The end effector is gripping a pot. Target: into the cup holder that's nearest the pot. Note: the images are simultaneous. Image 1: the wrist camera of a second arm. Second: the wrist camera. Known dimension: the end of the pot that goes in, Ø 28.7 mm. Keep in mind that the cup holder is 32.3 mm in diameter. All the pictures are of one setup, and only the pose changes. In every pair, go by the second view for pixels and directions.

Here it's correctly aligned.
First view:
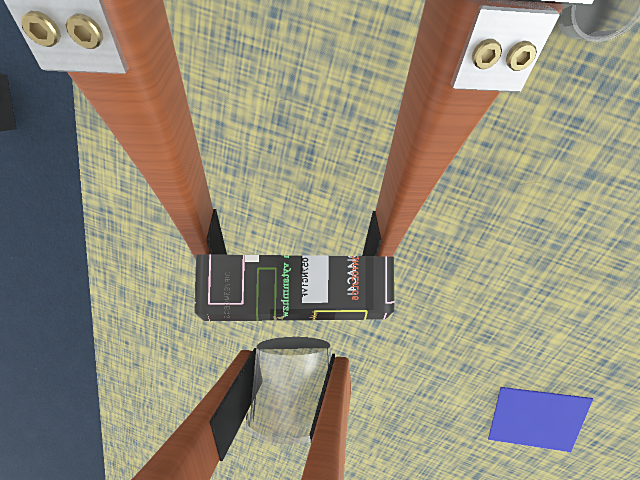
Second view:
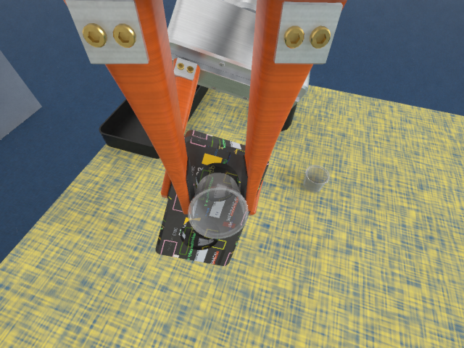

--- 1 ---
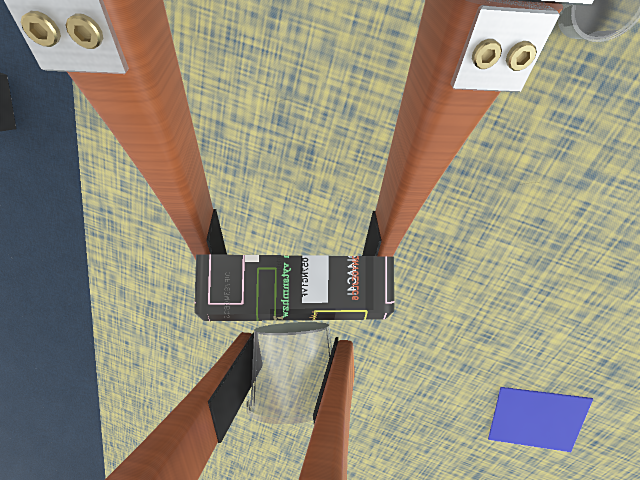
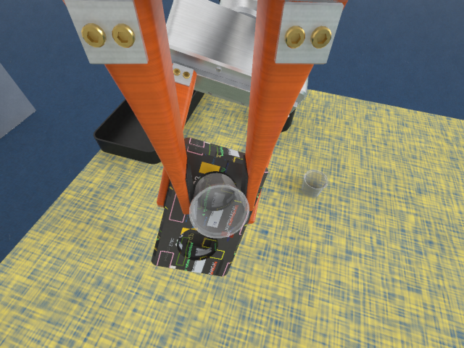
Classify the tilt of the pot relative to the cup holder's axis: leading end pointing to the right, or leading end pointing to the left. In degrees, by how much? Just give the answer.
Left, 4°
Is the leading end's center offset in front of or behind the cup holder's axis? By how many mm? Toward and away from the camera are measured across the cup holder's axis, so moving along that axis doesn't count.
In front, 2.9 mm
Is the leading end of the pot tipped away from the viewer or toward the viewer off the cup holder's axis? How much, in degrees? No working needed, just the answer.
Away, 3°

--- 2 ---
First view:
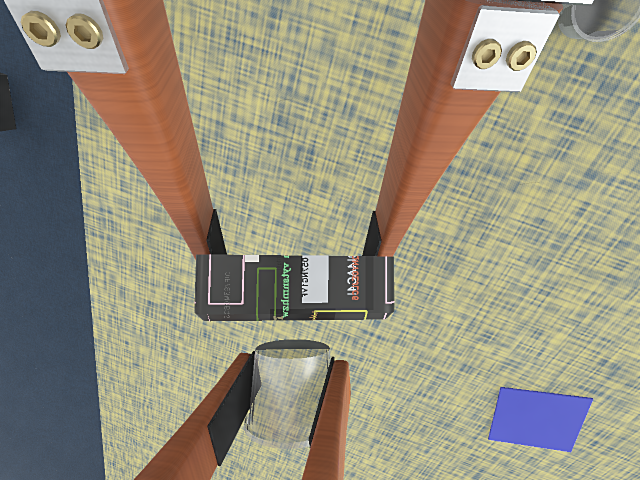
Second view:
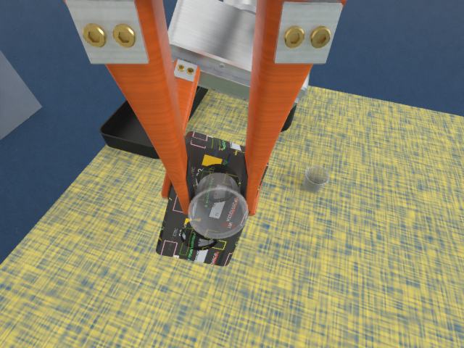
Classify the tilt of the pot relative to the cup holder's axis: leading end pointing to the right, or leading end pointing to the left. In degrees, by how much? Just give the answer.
0°
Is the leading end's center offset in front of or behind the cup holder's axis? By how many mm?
In front, 1.2 mm
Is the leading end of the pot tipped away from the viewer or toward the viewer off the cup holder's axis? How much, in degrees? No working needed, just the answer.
0°

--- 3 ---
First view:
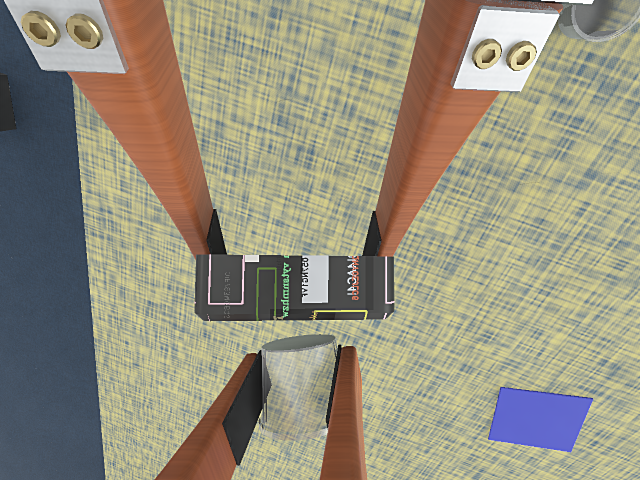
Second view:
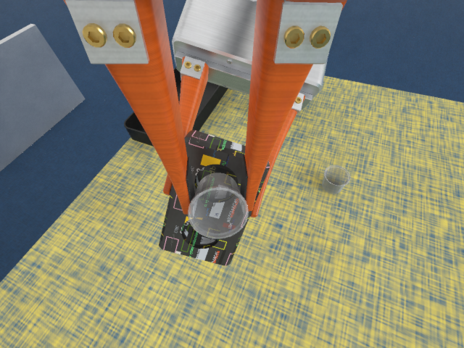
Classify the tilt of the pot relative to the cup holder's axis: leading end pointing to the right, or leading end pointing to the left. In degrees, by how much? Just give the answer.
Left, 7°
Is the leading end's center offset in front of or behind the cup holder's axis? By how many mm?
In front, 1.3 mm
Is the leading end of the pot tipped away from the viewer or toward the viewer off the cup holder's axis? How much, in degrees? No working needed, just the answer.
Away, 3°

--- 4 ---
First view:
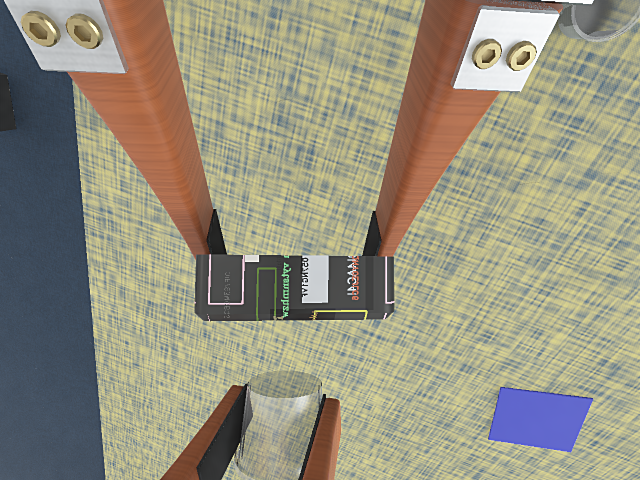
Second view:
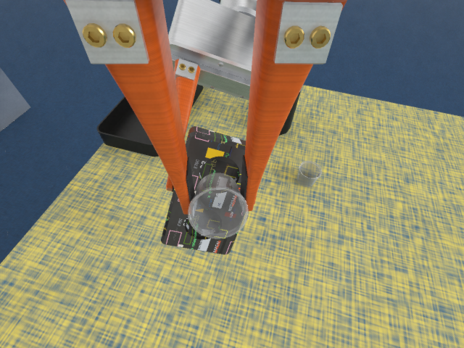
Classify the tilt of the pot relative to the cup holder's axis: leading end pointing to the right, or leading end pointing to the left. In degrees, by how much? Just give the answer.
Right, 2°
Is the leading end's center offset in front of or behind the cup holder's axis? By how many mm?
In front, 0.8 mm
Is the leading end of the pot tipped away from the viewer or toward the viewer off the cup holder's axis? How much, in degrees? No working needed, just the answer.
0°

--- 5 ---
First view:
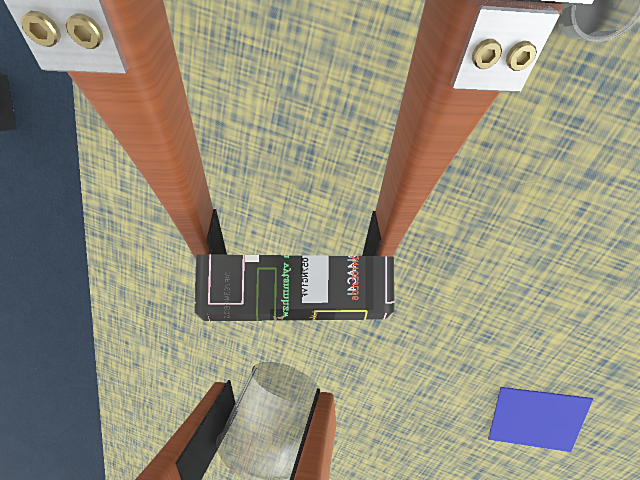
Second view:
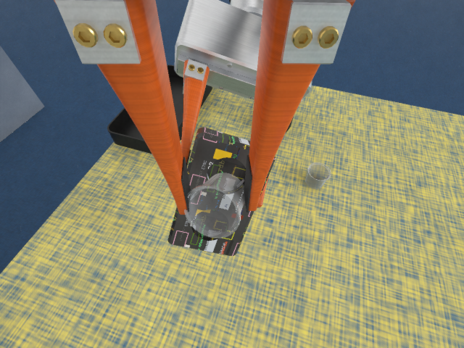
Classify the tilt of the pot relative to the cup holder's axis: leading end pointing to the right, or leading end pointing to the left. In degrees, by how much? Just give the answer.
Right, 21°
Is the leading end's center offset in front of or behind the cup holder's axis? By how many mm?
In front, 1.1 mm
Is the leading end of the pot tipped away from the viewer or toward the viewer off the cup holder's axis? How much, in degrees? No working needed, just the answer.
Away, 3°
